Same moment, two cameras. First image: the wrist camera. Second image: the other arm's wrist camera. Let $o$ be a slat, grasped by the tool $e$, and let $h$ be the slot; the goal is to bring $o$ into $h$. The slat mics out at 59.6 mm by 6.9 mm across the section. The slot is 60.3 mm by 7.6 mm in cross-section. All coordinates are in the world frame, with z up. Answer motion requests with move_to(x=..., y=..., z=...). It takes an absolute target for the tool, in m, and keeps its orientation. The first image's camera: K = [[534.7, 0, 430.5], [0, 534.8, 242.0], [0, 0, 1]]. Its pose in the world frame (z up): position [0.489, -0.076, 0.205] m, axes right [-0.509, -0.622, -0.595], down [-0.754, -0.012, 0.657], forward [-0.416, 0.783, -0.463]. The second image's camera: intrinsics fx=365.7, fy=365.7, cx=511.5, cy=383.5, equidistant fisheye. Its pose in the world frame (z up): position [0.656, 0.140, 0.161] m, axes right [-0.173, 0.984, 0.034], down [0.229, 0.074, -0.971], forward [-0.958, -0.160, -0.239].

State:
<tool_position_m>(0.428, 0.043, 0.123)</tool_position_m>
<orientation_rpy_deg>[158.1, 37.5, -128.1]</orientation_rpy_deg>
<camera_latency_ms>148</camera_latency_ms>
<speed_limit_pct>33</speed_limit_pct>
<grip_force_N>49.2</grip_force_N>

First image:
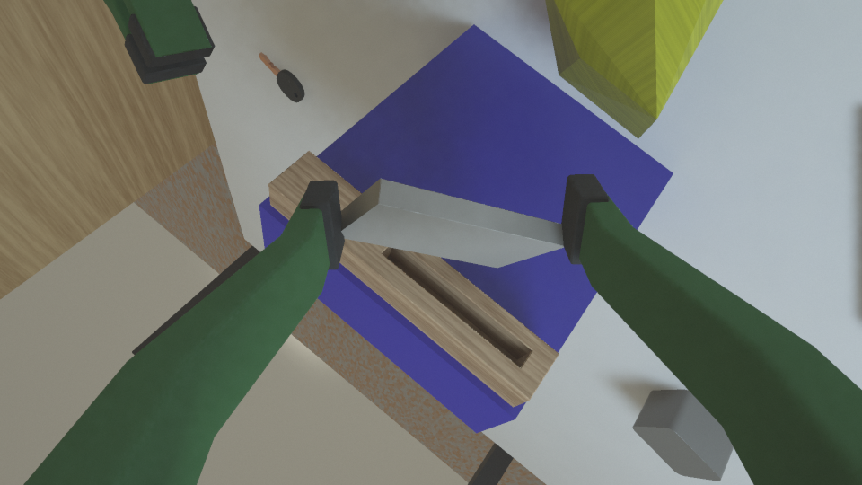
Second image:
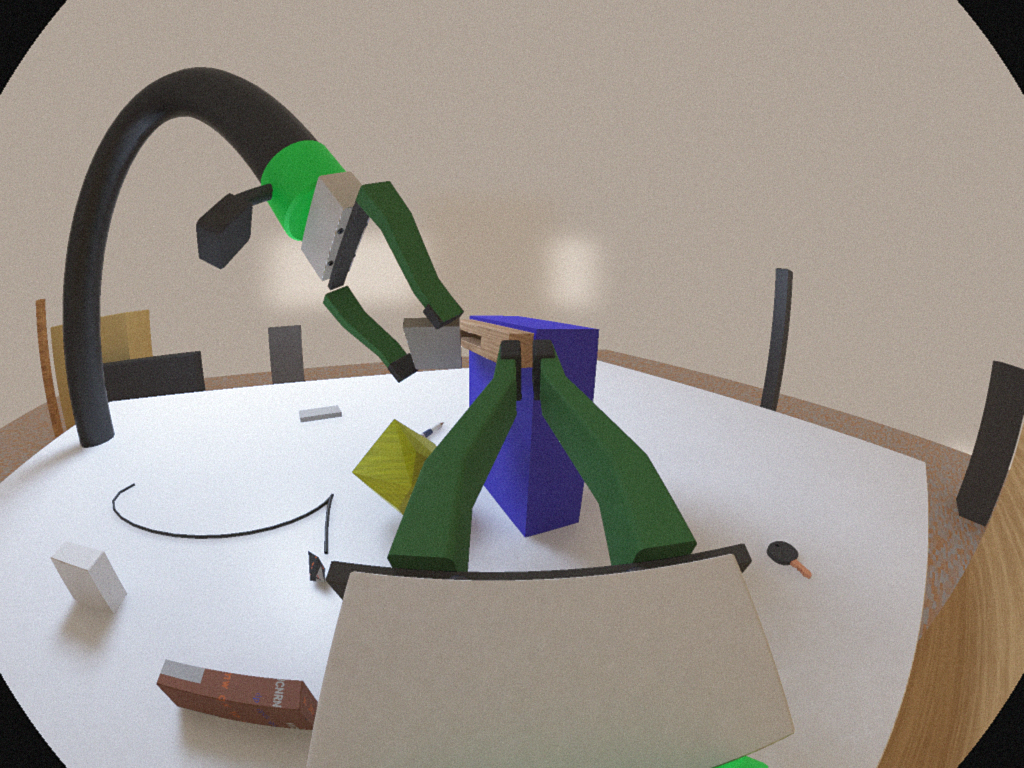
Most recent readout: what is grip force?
49.2 N
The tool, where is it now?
(0.428, 0.043, 0.123)
